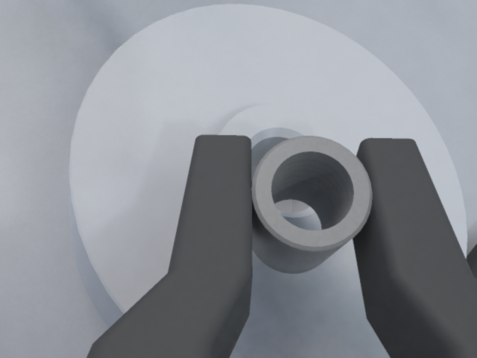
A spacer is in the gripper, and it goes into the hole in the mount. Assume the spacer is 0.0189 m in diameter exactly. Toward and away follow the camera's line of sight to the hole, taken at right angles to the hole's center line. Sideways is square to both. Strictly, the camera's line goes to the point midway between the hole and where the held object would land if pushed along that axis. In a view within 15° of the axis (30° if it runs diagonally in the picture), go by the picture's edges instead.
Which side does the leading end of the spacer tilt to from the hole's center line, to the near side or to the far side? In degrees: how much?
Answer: 17° to the far side
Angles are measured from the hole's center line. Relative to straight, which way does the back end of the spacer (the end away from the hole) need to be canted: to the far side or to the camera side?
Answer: Far side
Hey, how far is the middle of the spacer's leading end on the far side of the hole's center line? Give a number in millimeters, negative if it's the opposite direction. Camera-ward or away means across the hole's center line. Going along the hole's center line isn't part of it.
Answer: -12.7
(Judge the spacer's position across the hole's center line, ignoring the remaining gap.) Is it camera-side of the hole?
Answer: Yes.
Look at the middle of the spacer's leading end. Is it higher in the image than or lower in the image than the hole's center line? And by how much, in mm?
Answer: 10.3 mm lower
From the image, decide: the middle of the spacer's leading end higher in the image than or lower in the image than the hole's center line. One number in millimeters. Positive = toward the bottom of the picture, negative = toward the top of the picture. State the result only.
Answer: +10.3
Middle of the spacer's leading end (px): [291, 228]
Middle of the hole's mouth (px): [287, 170]
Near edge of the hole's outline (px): [259, 193]
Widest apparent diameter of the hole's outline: 84 px
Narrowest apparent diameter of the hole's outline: 69 px
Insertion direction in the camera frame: [-0.32, 0.39, 0.86]
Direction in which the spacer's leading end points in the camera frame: [-0.02, 0.33, 0.94]
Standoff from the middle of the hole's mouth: 5.1 mm
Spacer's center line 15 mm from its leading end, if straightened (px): [325, 204]
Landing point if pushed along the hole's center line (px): [281, 235]
